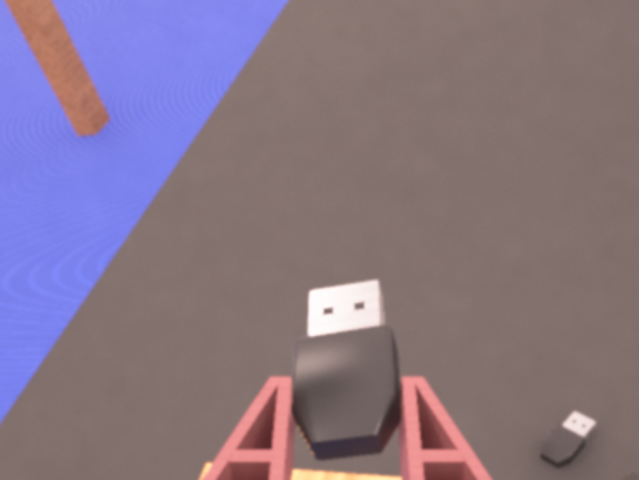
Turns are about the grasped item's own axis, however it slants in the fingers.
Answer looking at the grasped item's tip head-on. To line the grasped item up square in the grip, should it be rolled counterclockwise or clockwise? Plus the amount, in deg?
Counterclockwise, 13 degrees
